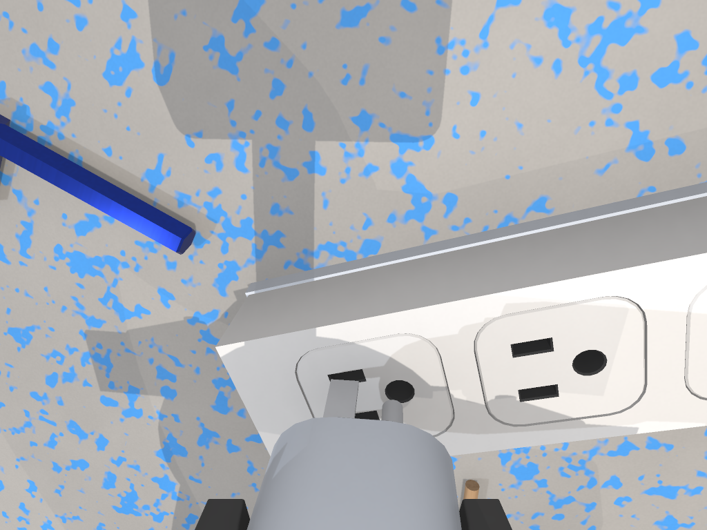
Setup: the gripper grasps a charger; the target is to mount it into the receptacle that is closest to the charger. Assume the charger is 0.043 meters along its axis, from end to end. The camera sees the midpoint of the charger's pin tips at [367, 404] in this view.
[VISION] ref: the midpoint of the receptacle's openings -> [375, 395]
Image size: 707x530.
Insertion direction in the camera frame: [0.10, -0.43, 0.90]
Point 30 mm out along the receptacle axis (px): [366, 519]
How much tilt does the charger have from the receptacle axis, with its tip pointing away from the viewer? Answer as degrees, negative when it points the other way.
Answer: 0
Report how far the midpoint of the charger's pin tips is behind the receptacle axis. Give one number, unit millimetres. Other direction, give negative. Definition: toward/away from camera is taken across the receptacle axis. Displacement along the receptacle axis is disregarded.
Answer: 1.2
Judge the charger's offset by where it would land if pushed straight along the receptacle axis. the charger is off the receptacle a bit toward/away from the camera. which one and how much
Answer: away, 1.2 mm
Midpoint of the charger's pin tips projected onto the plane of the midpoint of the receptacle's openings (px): [367, 398]
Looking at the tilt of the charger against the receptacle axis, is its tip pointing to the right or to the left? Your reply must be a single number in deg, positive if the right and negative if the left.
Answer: 0
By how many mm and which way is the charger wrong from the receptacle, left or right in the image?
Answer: 1.7 mm left
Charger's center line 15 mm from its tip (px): [362, 458]
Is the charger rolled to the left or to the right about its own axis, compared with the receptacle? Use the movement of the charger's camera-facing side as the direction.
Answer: Right
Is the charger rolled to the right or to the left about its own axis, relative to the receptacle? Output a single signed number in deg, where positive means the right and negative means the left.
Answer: 16
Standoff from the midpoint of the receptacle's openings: 1.9 mm
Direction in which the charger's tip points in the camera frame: [0.09, -0.43, 0.90]
